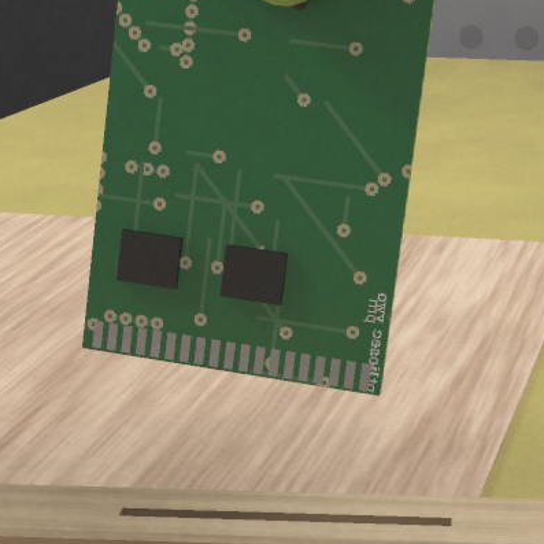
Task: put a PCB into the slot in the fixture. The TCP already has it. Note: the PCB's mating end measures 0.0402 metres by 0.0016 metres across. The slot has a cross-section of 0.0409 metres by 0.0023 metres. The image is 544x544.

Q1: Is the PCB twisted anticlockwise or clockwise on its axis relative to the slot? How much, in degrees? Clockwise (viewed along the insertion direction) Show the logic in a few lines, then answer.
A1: Across its tip, its midline runs from [84, 347] to [379, 394]
Matched to the slot, that would run from [81, 349] to [380, 392]
So it's rolled about 5° clockwise
Answer: 5° clockwise
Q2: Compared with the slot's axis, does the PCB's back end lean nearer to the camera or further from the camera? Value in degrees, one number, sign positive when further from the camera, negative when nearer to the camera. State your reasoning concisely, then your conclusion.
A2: If it were straight, the PCB would be seen about 70° from end-on
It's seen about 77° from end-on
Its back end leans 77 - 70 = 7° further from the camera, so its tip points nearer to the camera
Answer: 7
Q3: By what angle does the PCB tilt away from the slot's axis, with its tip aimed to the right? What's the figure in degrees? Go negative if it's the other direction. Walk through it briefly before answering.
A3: Tip at [229, 370]
30 mm back along its center line: [256, 144]
If it were straight, that would be at [223, 147]
The difference has a component of 33.5 px to the right
At about 7.85 px/mm, that's 33.5 / 7.85 = 4.3 mm
Its back end leans asin(4.3 / 30) = 8° that way, so its tip points to the left
Answer: -8
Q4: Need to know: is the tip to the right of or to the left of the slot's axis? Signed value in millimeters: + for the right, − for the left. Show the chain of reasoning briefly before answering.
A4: Tip at [229, 370], slot at [284, 516]
Gap along the axis ≈ 12.5 mm
Pushed straight in, it lands at [232, 458]
Its miss has a component of 50.4 px to the left
Scale that way ≈ 7.79 px/mm
Offset = 50.4 / 7.79 = 6.5 mm
Answer: -6.5
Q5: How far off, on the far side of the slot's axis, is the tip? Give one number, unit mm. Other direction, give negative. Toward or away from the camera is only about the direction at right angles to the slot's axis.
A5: 18.8
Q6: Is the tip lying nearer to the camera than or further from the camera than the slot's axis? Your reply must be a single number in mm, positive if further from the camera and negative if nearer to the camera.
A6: 18.8
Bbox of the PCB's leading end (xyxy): [82, 346, 379, 396]
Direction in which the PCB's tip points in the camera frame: [-0.12, 0.98, 0.18]
